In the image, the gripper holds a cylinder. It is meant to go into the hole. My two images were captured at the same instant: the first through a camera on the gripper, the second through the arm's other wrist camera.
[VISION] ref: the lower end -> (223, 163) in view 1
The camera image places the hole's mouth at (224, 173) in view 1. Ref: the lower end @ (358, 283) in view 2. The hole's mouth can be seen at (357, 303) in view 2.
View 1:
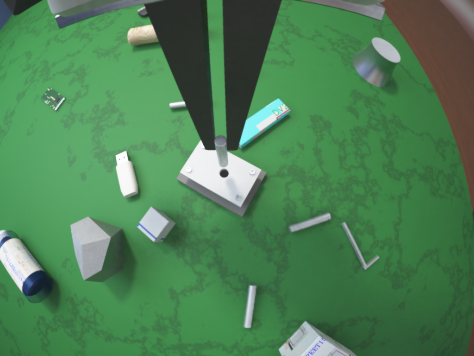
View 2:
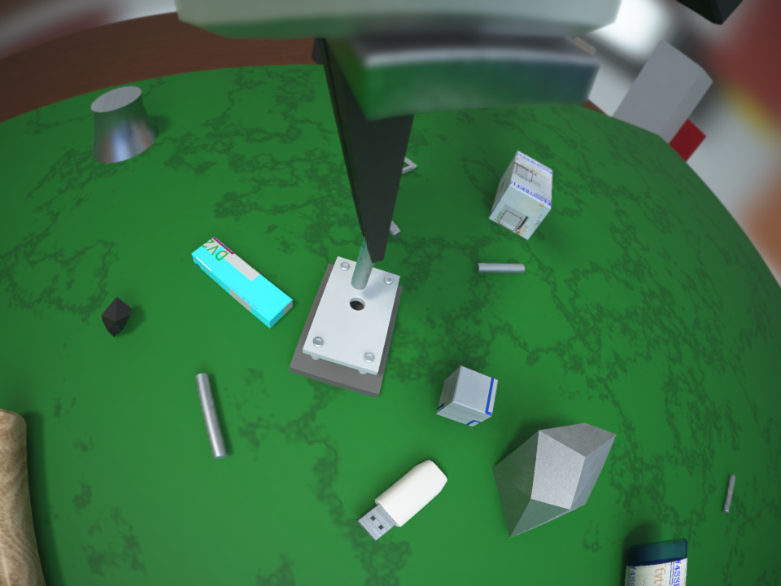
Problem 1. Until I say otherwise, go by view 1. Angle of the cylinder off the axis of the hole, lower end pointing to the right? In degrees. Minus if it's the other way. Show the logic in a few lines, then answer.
Lower end at (223, 163)
30 mm back along its center line: (221, 147)
If it were straight, that would be at (221, 147)
The difference has a component of 0.5 px to the left
At about 1.65 px/mm, that's 0.5 / 1.65 = 0.3 mm
Its back end leans asin(0.3 / 30) = 1° that way, so its lower end points to the right
So: 1
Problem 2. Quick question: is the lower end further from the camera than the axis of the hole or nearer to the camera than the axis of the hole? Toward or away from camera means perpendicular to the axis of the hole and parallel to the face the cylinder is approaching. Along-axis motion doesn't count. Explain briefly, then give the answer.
View 1: lower end at (223, 163), hole at (224, 173)
View 2: lower end at (358, 283), hole at (357, 303)
Let g be the gap along the axis, d the offset away from view 1's camera, and s the offset to the right in view 1
s ≈ 0.2 mm
In view 1 it looks 7.4 mm out along the axis: 0.28 g + 0.96 d = 7.4
In view 2 it looks 8.4 mm out along the axis: 0.56 g - 0.5 d + 0.66 s = 8.4
Solving: g = 17.2 mm, d = 2.7 mm
So: further
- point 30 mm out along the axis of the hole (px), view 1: (222, 160)
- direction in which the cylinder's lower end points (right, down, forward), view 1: [-0.01, 0.26, 0.97]
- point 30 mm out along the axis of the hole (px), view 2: (370, 265)
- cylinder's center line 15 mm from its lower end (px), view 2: (365, 263)
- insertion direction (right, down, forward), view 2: [-0.26, 0.56, 0.79]
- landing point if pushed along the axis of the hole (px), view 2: (352, 304)
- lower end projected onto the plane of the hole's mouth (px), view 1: (224, 169)
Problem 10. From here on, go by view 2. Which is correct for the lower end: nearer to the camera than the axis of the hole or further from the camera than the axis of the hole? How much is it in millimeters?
1.4 mm nearer
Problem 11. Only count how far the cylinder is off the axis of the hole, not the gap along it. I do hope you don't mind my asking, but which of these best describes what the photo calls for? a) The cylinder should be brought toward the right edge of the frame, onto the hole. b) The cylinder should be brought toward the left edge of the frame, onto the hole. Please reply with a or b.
a
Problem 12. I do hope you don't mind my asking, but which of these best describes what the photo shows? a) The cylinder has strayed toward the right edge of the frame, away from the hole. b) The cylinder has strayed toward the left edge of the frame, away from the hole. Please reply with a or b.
b
